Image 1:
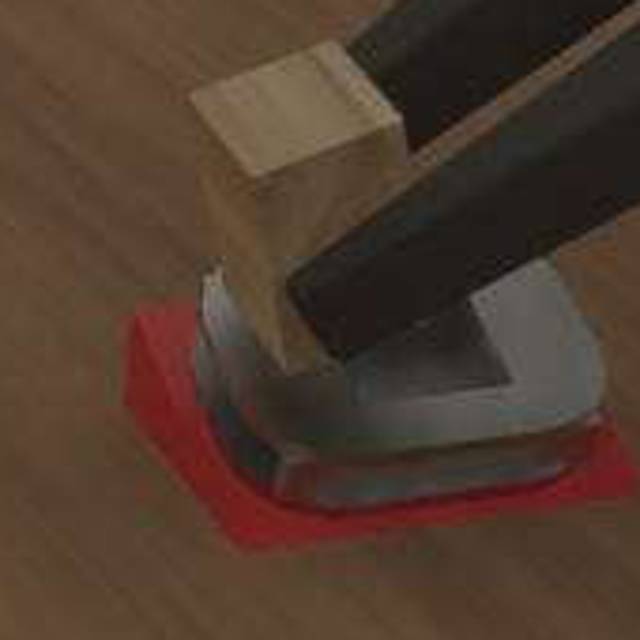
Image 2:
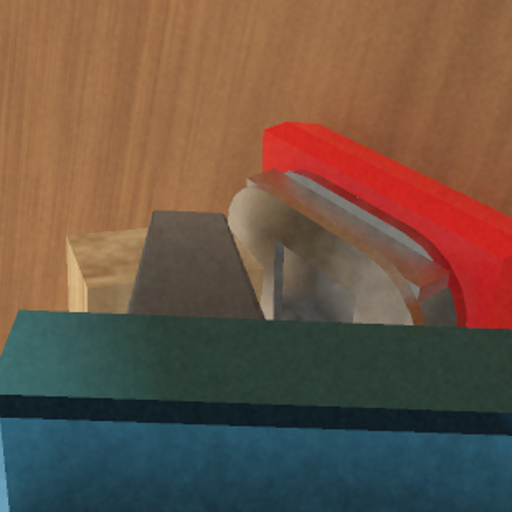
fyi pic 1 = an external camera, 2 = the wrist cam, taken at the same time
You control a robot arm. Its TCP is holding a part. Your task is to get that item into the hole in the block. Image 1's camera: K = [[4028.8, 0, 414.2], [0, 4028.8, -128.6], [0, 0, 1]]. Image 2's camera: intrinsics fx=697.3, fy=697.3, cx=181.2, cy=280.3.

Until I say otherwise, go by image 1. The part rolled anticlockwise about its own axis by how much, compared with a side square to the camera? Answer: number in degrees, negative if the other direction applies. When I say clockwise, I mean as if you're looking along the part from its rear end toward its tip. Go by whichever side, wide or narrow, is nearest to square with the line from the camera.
19
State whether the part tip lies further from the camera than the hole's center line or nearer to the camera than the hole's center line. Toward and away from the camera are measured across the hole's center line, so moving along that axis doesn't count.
Nearer
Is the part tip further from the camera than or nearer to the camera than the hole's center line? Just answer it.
Nearer
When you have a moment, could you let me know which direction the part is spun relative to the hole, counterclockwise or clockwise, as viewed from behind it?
Counterclockwise
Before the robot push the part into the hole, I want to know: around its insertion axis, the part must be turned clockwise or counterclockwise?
Clockwise
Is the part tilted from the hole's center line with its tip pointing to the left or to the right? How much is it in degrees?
Right, 18 deg
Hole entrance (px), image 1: (410, 337)
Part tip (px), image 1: (327, 303)
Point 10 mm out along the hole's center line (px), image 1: (424, 279)
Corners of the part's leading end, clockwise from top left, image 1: (223, 289), (365, 233), (433, 316), (288, 376)
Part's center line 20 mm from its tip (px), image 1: (305, 177)
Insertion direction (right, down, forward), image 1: [-0.18, 0.80, 0.57]
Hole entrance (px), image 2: (310, 312)
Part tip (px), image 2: (237, 290)
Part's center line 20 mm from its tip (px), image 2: (136, 302)
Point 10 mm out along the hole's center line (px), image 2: (266, 334)
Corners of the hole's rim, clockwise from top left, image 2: (275, 239), (355, 296), (345, 386), (272, 325)
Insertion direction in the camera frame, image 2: [0.84, -0.37, 0.40]
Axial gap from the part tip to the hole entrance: 7.2 mm
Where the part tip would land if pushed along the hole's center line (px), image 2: (267, 276)
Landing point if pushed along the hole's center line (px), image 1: (318, 345)
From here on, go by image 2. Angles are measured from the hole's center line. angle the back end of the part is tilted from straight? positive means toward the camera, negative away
-5°
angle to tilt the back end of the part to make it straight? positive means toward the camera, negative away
+5°
